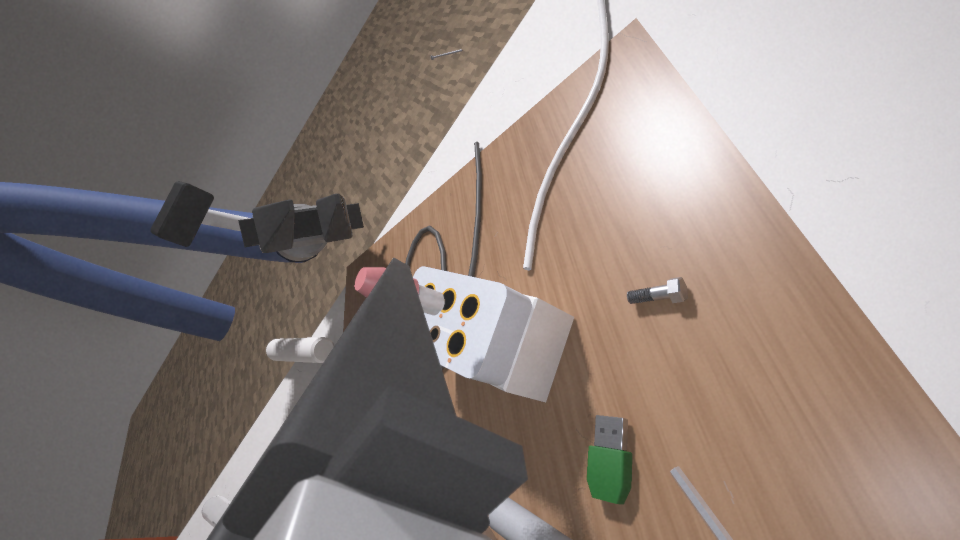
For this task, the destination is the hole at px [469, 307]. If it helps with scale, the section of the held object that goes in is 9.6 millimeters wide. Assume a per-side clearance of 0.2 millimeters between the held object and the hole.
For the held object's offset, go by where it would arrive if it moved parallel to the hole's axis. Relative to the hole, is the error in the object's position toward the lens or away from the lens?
Toward the lens
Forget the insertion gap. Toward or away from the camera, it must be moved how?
Away from the camera
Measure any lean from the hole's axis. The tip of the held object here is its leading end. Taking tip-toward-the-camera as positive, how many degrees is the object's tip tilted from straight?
5 degrees
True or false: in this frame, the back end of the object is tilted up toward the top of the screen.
False
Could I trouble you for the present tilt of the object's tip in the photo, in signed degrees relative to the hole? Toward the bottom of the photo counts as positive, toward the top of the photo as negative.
-3°
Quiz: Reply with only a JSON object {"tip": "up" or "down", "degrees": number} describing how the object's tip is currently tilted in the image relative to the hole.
{"tip": "up", "degrees": 3}
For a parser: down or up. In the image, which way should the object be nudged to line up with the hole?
up
